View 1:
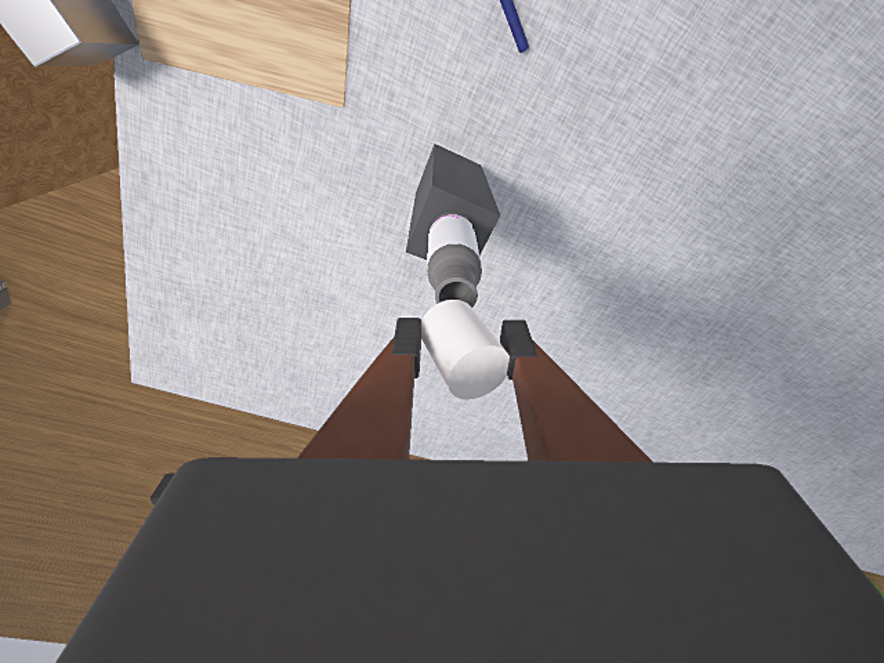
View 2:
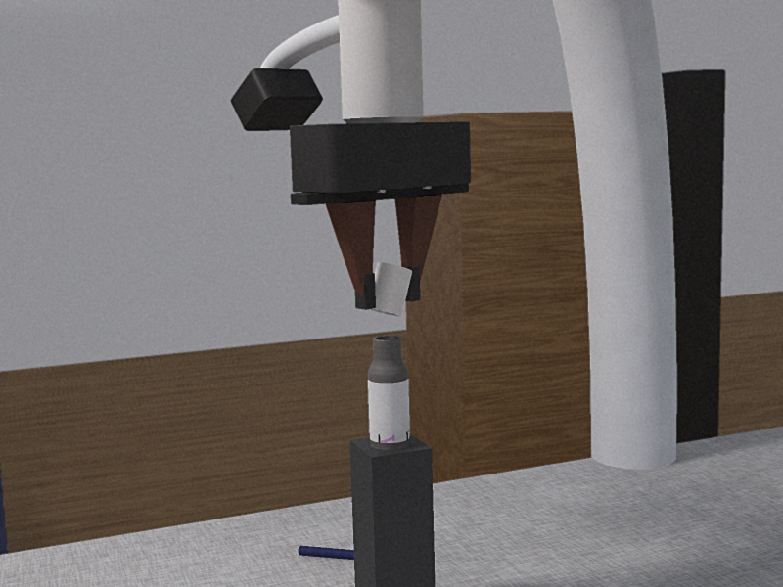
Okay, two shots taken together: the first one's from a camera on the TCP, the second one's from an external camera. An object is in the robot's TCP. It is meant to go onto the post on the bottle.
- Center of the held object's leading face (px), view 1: (447, 324)
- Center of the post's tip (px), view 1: (456, 297)
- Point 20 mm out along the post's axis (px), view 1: (458, 328)
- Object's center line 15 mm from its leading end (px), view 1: (464, 351)
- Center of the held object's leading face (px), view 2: (383, 312)
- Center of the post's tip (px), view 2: (386, 337)
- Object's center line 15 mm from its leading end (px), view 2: (390, 286)
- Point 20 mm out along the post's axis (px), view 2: (385, 302)
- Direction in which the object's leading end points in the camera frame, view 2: [-0.23, 0.97, -0.08]
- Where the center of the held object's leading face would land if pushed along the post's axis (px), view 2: (384, 339)
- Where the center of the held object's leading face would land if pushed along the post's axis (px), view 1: (446, 301)

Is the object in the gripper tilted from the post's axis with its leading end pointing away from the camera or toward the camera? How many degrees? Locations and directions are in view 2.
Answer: 14° toward

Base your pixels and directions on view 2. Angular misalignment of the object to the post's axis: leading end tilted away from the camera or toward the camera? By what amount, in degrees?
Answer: 14° toward

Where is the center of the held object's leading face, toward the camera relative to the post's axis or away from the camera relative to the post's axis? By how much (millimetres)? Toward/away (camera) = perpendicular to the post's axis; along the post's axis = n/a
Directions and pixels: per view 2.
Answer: 3.8 mm toward

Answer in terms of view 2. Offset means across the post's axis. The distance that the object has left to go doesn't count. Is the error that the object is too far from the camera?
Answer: No

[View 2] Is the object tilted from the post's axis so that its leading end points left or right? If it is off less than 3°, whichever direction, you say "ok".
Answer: Left

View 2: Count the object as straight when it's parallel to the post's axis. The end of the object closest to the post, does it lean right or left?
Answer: It leans left.
